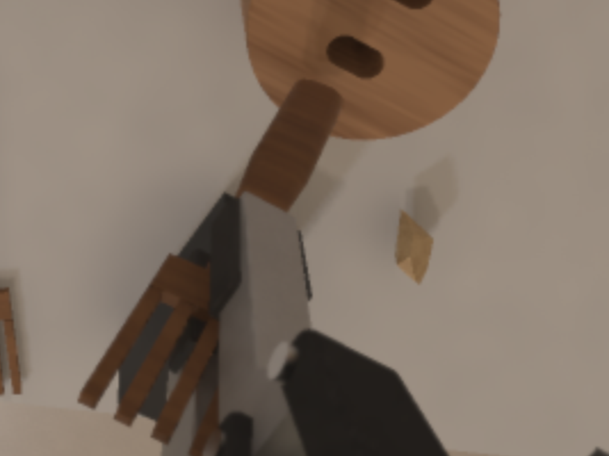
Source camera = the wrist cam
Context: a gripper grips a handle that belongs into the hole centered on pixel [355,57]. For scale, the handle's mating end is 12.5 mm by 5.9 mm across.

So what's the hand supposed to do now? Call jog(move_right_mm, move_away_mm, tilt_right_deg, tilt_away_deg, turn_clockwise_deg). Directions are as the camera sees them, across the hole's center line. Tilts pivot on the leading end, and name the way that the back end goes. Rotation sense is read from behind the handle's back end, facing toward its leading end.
jog(10.0, -3.4, 15, 14, 14)

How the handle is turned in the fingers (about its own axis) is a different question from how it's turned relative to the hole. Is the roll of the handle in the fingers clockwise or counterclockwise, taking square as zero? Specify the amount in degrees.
14 degrees counterclockwise

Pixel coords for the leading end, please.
[321, 90]

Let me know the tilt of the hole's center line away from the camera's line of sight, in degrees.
29

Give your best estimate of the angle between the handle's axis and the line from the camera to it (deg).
23

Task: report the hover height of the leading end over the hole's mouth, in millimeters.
4.9

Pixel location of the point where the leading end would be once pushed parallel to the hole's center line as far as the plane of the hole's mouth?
[318, 80]
